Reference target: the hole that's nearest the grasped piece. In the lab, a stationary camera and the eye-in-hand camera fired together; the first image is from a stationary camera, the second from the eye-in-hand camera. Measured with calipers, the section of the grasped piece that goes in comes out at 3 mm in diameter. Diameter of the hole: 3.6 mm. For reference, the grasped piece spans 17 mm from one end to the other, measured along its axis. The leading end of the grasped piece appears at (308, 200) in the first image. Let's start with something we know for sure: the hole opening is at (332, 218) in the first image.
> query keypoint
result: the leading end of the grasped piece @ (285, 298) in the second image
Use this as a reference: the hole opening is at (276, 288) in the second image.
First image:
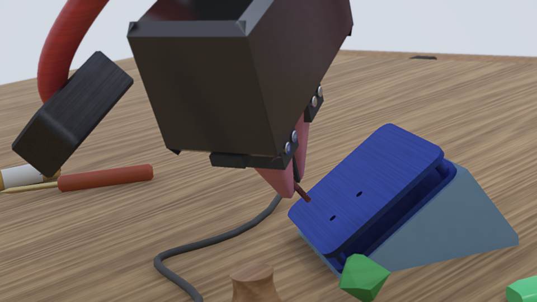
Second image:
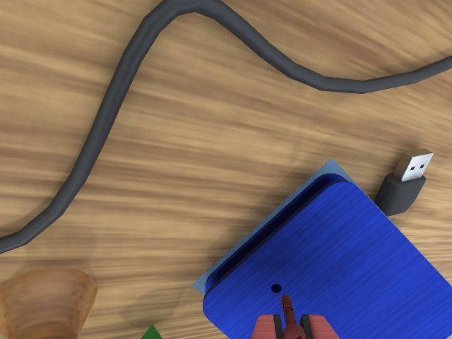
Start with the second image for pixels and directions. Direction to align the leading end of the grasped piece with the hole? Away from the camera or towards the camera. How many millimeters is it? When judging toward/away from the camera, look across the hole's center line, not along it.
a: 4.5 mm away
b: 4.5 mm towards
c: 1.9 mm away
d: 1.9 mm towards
a
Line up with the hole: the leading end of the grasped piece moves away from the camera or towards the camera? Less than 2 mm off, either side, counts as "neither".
away
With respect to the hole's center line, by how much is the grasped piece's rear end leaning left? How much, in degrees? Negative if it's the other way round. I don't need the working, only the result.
2
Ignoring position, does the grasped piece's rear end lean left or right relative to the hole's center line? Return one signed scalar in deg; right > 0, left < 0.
-2
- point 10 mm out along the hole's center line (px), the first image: (319, 203)
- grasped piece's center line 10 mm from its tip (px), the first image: (295, 186)
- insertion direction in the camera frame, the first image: [0.62, 0.71, 0.33]
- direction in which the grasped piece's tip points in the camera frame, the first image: [0.63, 0.69, 0.35]
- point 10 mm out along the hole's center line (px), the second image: (280, 306)
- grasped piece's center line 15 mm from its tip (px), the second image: (293, 334)
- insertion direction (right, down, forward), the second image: [0.02, -0.20, 0.98]
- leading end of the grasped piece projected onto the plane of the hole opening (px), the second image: (279, 275)
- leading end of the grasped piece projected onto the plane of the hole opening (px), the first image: (325, 219)
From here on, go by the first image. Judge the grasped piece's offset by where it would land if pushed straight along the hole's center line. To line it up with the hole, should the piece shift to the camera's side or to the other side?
the camera's side
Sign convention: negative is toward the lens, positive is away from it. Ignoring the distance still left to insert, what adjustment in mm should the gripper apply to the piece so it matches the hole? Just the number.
-3.9
